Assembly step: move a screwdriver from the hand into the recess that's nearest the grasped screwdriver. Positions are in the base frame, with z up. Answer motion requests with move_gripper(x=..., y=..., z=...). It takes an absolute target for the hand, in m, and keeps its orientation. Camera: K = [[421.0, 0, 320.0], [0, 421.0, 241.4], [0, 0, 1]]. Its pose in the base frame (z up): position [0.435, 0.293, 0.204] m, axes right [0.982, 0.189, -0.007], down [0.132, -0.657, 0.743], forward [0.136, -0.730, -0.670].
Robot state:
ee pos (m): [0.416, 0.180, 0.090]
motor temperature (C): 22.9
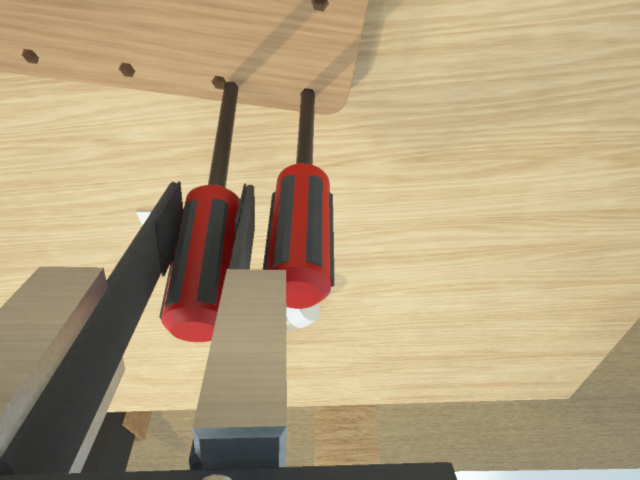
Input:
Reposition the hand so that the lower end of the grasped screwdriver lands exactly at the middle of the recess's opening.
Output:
move_gripper(x=0.410, y=0.180, z=0.089)
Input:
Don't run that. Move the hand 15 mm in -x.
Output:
move_gripper(x=0.401, y=0.180, z=0.090)
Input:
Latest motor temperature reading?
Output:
22.9 C
